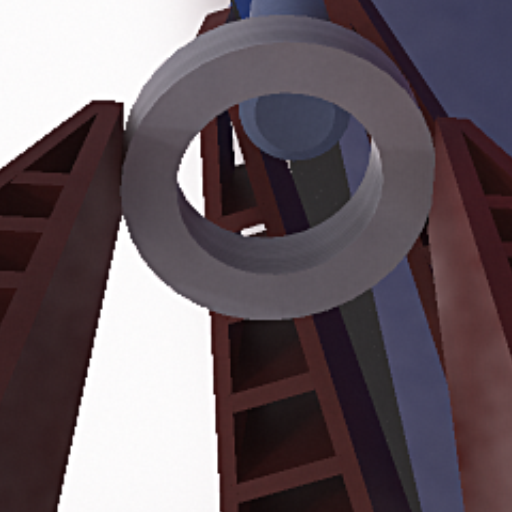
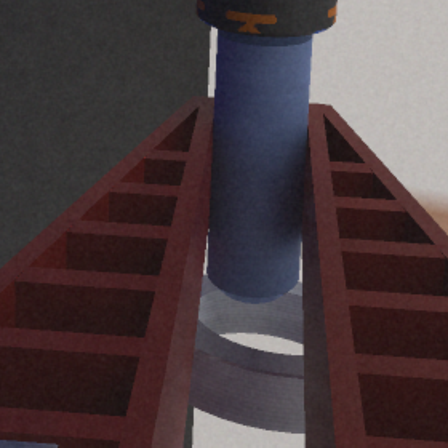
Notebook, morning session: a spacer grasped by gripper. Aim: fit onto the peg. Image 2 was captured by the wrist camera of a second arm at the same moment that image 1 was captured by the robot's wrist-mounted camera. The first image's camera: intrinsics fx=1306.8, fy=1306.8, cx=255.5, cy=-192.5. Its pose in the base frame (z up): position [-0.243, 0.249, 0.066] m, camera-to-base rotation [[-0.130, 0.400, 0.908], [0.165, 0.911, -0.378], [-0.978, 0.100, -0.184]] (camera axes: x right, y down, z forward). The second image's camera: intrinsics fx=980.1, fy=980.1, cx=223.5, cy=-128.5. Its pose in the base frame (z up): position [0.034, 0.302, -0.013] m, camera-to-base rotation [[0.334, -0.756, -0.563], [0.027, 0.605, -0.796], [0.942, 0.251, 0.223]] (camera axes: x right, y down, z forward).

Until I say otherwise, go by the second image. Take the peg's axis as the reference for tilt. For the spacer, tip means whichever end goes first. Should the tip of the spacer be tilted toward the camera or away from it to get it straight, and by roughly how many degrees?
Toward the camera, 10°

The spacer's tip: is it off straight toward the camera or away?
Away, by 10°.

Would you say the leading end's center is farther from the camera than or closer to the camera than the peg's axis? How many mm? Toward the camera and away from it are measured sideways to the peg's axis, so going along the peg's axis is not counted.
Closer, 2.2 mm

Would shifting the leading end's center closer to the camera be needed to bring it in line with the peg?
No

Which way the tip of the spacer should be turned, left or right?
It should be turned to the left.

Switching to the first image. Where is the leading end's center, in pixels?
[273, 151]

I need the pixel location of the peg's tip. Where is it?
[294, 114]

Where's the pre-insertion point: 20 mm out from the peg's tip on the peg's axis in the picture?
[293, 190]

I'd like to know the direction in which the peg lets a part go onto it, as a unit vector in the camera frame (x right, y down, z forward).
[0.03, -0.16, 0.99]

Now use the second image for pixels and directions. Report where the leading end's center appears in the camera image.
[274, 318]

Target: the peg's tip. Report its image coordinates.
[252, 285]

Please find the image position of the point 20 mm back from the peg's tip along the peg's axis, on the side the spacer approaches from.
[245, 414]

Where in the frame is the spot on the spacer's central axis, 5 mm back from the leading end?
[269, 354]

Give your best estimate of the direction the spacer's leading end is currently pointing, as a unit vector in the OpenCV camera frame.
[0.14, -0.99, 0.06]

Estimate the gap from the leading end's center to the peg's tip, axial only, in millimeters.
3.4 mm

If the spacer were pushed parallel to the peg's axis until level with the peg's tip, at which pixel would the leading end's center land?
[275, 296]

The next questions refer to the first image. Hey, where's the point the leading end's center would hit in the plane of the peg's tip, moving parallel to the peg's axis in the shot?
[273, 139]

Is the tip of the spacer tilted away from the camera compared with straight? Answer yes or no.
no
